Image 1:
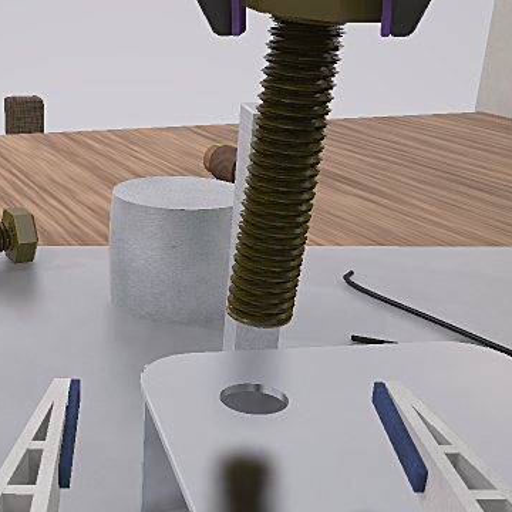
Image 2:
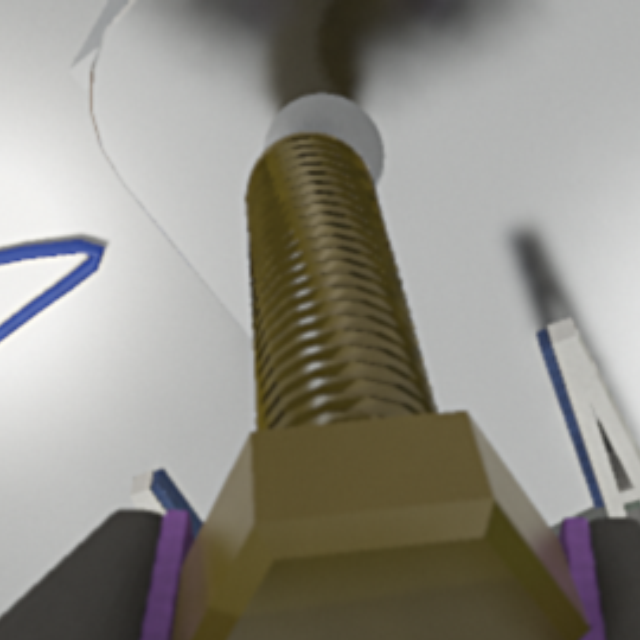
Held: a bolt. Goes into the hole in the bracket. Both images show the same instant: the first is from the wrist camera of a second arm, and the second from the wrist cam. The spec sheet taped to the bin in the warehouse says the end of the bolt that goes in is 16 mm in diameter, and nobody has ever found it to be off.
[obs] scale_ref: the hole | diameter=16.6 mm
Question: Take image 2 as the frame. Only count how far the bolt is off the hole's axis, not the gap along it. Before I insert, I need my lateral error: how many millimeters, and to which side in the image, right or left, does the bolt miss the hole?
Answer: 1.7 mm, left

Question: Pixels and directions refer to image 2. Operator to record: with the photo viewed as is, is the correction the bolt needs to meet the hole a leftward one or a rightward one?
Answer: Rightward

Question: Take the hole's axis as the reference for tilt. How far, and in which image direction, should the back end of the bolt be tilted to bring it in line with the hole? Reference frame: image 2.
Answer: 4.4° to the left

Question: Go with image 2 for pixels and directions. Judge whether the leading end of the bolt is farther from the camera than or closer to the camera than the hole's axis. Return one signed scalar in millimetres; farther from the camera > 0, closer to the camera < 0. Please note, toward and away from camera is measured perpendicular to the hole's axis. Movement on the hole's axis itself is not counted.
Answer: -3.0

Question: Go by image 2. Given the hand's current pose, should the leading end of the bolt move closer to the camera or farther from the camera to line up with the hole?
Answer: Farther
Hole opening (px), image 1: (253, 398)
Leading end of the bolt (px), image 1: (258, 315)
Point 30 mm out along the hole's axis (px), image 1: (264, 279)
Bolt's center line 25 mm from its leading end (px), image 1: (275, 211)
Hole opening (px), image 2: (324, 158)
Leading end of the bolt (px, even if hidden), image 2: (310, 195)
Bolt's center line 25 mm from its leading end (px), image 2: (326, 295)
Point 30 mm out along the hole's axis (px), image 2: (323, 256)
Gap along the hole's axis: 20.1 mm
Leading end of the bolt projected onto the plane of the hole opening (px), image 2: (312, 134)
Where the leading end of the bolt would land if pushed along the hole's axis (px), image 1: (251, 392)
